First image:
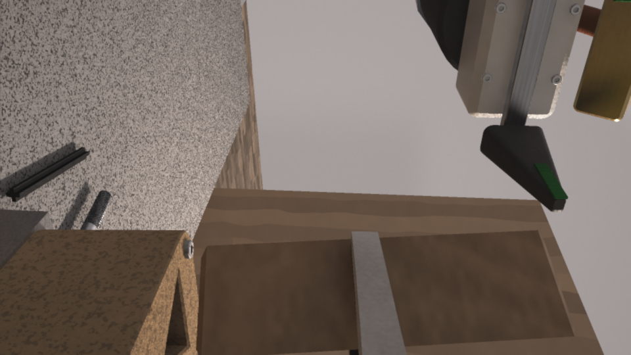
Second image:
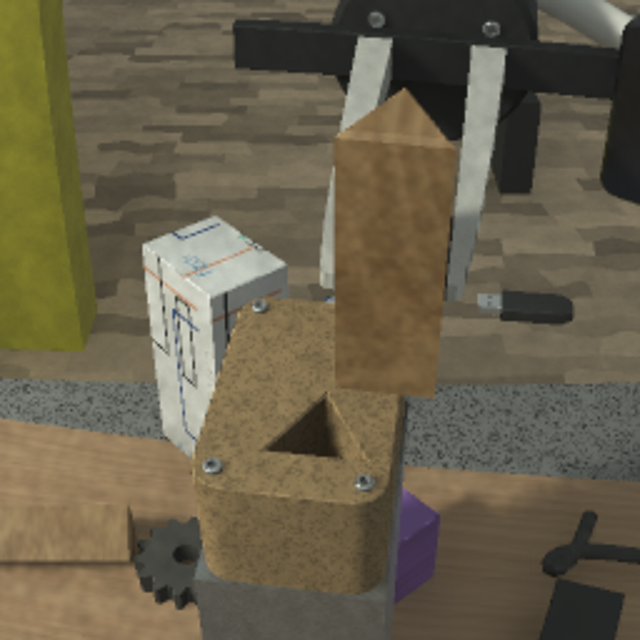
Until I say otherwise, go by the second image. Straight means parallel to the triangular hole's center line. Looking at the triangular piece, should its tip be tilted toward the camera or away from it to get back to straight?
toward
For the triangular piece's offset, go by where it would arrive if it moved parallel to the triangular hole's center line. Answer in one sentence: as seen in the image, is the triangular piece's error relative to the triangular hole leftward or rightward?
Its error is rightward.
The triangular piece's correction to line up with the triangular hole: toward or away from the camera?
Toward
